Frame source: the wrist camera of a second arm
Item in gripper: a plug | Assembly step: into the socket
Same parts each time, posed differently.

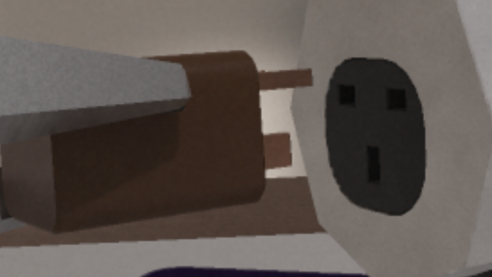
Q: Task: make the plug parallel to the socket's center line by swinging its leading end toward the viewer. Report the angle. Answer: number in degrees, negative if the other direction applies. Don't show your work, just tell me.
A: 0
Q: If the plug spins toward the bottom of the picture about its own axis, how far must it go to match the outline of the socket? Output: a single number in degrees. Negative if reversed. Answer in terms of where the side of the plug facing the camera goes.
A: 3

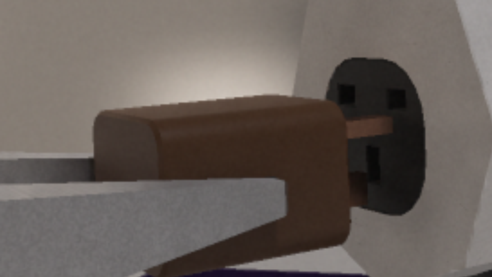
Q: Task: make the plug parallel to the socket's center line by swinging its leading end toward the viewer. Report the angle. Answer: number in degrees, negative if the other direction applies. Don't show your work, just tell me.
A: 0
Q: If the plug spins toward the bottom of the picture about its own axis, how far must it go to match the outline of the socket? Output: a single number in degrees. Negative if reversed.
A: 0
